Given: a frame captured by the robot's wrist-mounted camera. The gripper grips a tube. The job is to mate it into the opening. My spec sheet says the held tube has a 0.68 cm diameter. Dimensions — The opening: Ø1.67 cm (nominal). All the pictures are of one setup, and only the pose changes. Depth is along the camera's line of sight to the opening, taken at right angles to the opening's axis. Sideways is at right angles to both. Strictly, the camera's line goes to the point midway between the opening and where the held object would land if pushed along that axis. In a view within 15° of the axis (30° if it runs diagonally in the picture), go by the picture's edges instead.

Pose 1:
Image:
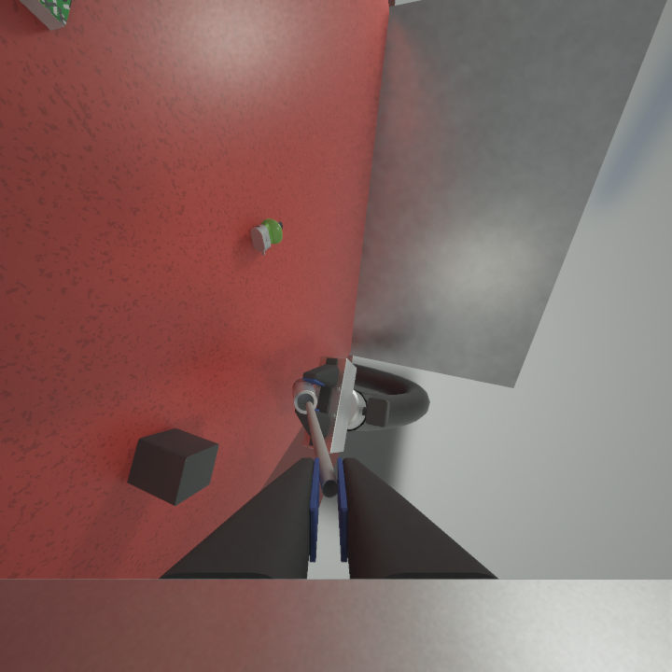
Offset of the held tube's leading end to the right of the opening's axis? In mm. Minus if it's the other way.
2.9
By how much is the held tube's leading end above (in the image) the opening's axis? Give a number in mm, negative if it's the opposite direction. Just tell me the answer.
-0.8
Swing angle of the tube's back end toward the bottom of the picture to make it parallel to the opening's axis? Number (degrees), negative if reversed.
0
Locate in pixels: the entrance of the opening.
[305, 402]
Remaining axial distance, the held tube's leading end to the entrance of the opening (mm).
Can't tell exactly when looking along the axis: roughly 0 to 19 mm. A look from the side would settle it.

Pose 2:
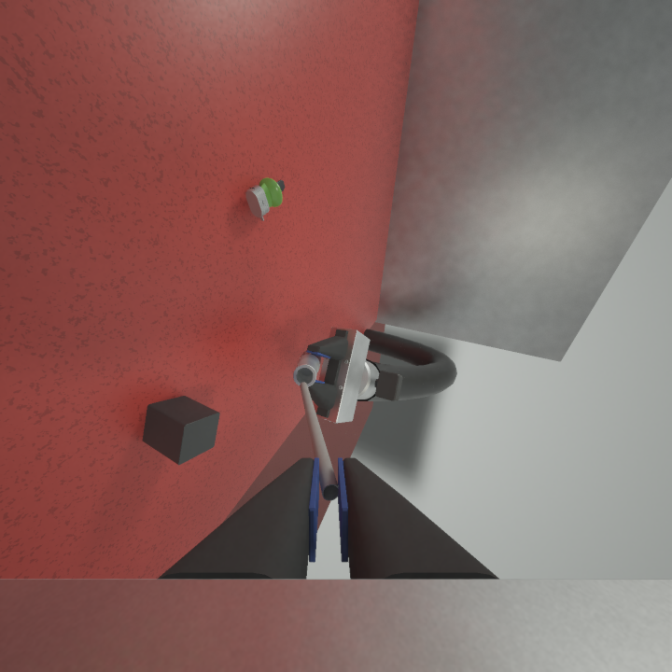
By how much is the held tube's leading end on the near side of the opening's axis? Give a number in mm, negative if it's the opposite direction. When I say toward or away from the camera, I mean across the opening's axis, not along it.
-5.7
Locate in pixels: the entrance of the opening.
[304, 376]
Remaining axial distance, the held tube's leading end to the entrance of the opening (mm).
Can't tell exactly from this far: roughly 0 to 19 mm. A closer look would settle it.

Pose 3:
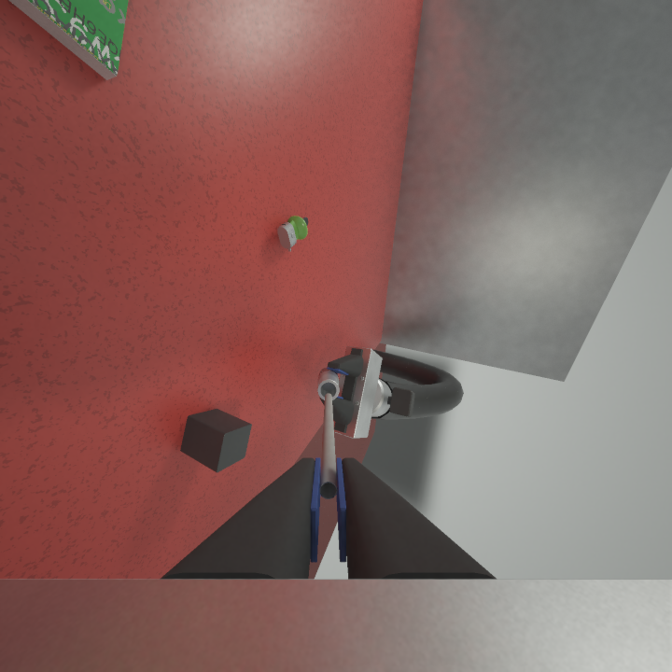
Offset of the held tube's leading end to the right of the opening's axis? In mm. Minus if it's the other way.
0.0
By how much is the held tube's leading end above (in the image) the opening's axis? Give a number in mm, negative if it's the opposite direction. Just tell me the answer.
0.0
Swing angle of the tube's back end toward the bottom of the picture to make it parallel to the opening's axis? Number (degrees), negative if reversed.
0
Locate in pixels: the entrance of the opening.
[328, 390]
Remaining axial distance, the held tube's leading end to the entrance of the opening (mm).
Can't tell exactly when looking along the axis: roughly 8 to 35 mm. A look from the side would settle it.

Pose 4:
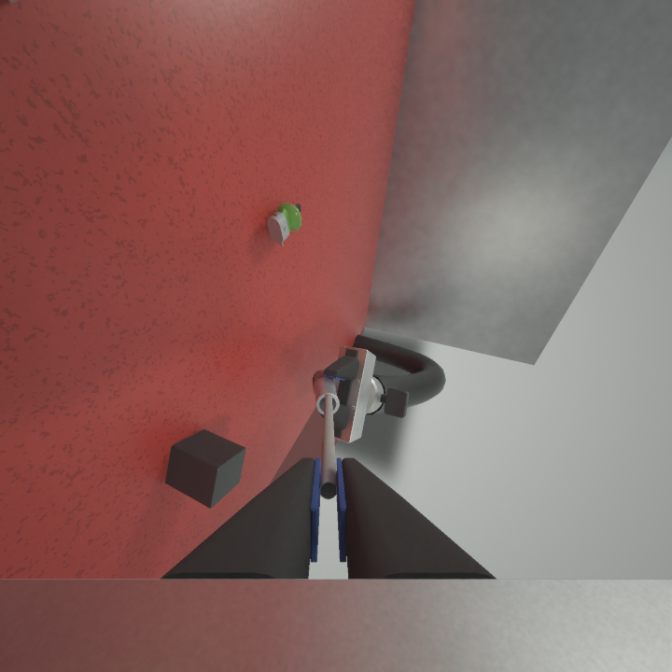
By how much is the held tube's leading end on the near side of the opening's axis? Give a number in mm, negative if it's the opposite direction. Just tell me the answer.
10.2
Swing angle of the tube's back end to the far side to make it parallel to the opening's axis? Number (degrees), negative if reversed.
7
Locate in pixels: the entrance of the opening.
[327, 404]
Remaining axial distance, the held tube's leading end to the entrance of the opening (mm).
7.3 mm

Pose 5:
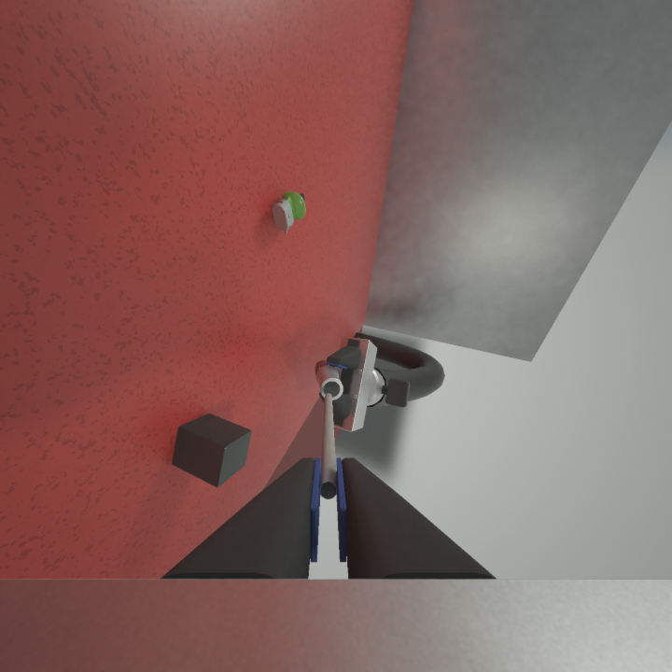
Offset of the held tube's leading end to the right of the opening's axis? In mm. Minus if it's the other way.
-5.3
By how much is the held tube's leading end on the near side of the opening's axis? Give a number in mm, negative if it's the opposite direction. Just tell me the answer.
-1.9
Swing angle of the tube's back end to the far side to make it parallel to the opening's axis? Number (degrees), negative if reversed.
7
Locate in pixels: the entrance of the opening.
[331, 389]
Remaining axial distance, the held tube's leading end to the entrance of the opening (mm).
Can't tell exactly from this far: roughly 0 to 20 mm. A closer look would settle it.

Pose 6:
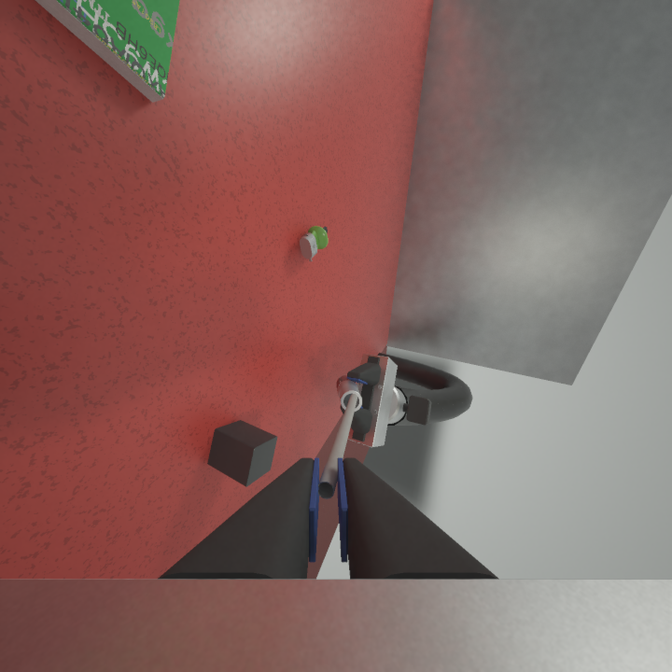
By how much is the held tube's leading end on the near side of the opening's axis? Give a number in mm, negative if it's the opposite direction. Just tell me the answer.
11.3
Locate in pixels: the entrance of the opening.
[351, 401]
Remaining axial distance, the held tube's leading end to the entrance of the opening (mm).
Can't tell exactly from this far: roughly 10 to 37 mm. A closer look would settle it.

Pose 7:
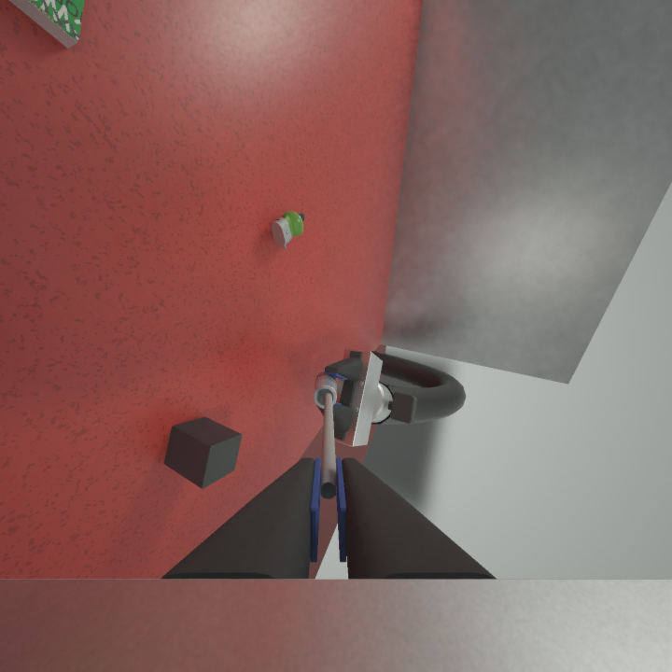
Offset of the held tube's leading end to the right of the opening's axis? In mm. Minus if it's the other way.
3.2
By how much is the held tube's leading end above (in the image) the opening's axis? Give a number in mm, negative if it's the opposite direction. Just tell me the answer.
2.6
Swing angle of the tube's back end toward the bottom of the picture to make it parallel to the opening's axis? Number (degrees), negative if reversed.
0
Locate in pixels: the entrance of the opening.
[325, 397]
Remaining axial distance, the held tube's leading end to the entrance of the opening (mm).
Can't tell exactly when looking along the axis: roughly 0 to 17 mm. A look from the side would settle it.
